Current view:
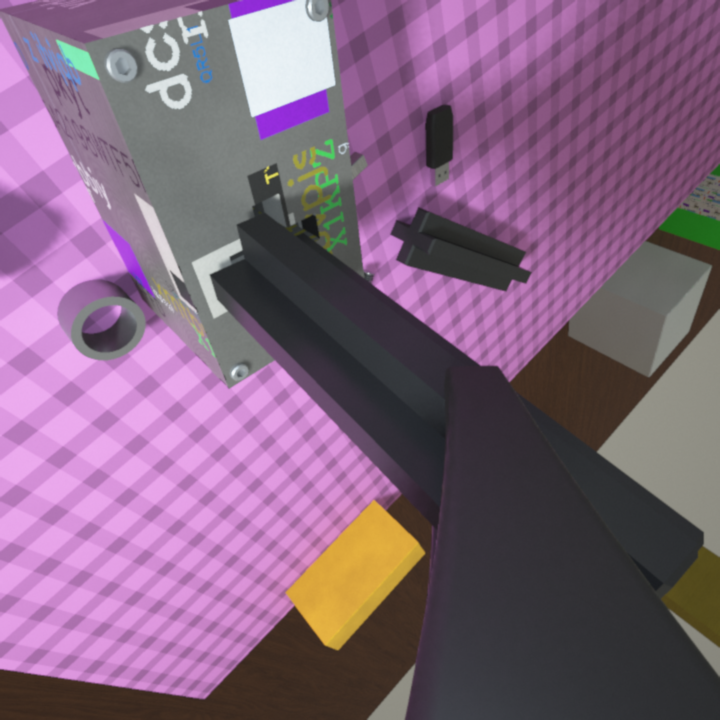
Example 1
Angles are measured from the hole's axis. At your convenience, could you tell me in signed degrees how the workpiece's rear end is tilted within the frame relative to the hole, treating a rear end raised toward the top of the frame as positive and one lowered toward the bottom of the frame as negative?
-4°
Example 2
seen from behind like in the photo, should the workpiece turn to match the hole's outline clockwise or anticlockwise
anticlockwise
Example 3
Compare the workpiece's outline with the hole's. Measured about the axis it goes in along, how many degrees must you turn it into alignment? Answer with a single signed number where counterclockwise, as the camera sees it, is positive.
+2 degrees
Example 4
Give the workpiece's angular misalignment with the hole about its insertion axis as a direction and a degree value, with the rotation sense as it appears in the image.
clockwise 2 deg
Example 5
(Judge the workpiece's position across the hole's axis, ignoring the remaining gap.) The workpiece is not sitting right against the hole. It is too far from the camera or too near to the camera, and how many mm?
Too near to the camera, by 5.5 mm.
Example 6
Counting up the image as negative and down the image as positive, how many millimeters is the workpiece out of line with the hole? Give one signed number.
+7.6 mm
